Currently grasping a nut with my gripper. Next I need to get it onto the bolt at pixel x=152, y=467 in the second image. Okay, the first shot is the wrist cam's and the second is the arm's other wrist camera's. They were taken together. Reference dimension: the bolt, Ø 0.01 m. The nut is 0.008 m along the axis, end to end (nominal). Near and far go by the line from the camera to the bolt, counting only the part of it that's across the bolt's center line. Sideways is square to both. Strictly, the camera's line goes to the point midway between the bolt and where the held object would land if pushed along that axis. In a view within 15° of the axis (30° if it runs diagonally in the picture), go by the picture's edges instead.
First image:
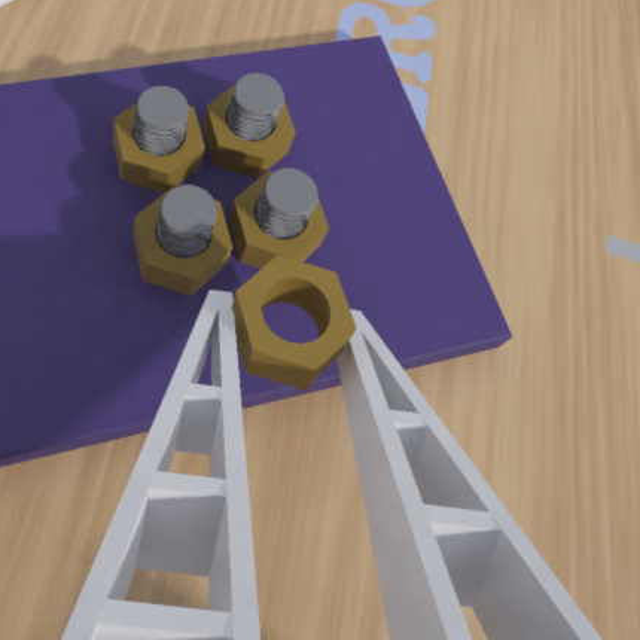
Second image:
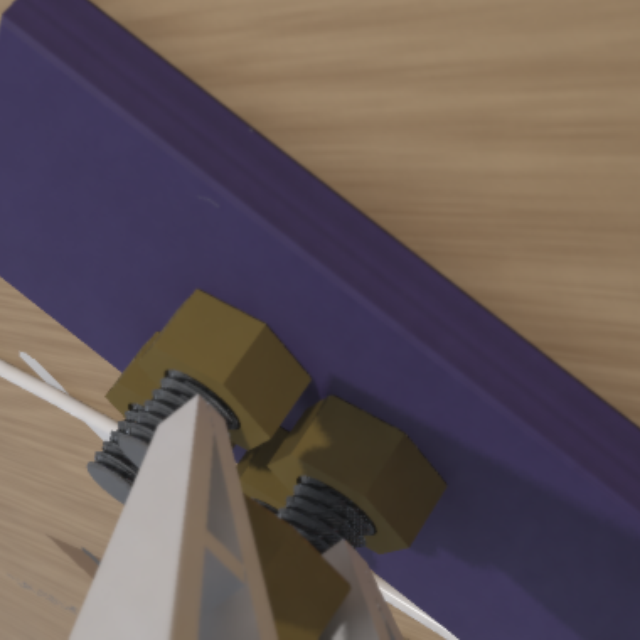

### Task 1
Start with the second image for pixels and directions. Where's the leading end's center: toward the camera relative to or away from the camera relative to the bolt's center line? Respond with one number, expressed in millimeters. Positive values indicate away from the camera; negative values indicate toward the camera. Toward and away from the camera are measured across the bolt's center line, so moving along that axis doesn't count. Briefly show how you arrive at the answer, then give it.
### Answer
The second image: leading end at [269, 528], bolt at [152, 467]
The first image: leading end at [285, 333], bolt at [291, 190]
Let g be the gap along the axis, d the offset away from the second image's camera, and s the offset to the right in the second image
s ≈ 12.7 mm
In the second image it looks -2.0 mm out along the axis: 0.97 g + 0.23 d - 0.01 s = -2.0
In the first image it looks 8.0 mm across the axis (right is positive): -0.71 d - 0.71 s = 8.0
Solving: g = 3.8 mm, d = -24.0 mm
=> -24.0

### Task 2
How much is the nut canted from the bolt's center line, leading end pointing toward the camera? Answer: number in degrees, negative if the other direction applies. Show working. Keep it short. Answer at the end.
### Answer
Leading end at [269, 528]
10 mm back along its center line: [203, 620]
If it were straight, that would be at [207, 622]
The difference has a component of 1.9 px away from the camera
At about 2.02 px/mm, that's 1.9 / 2.02 = 0.9 mm
Its tail end leans asin(0.9 / 10) = 5° that way, so its leading end points toward the camera
=> 5
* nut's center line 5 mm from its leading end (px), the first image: [291, 319]
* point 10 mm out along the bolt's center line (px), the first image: [303, 163]
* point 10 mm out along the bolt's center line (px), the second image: [97, 543]
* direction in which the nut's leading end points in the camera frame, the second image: [0.61, -0.73, 0.32]
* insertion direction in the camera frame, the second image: [0.58, -0.71, 0.40]
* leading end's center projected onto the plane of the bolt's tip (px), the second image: [291, 495]
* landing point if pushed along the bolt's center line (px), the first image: [281, 340]

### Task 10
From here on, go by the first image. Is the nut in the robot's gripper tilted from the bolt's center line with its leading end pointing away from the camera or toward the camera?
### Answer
toward

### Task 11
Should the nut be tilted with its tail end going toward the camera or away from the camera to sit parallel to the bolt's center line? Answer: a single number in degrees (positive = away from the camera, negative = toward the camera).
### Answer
-5
